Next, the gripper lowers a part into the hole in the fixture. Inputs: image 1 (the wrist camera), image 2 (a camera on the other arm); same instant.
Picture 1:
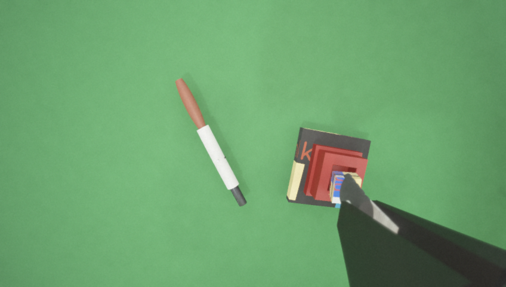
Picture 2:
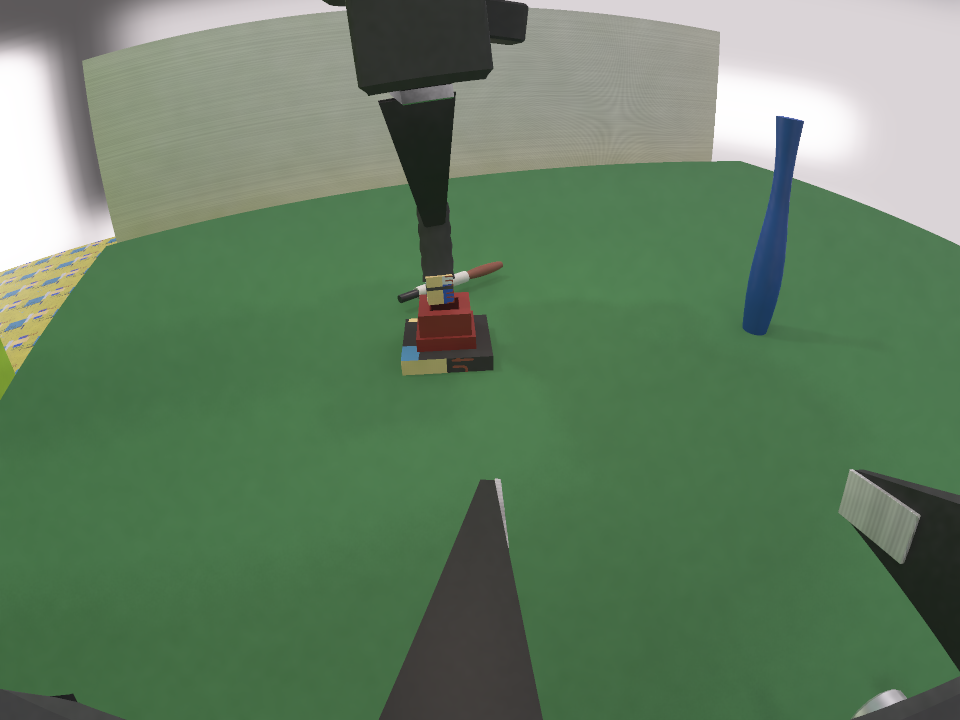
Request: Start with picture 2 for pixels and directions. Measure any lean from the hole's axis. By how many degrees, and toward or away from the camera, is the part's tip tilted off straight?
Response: 12 degrees, toward the camera.
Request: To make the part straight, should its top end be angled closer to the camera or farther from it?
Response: It should be angled closer to the camera.
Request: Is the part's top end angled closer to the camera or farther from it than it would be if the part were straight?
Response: It's angled farther from the camera.
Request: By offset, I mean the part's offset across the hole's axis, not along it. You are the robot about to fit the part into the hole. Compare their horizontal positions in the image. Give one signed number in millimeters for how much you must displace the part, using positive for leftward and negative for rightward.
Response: -2 mm
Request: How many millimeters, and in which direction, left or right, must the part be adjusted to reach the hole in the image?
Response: 2 mm, right
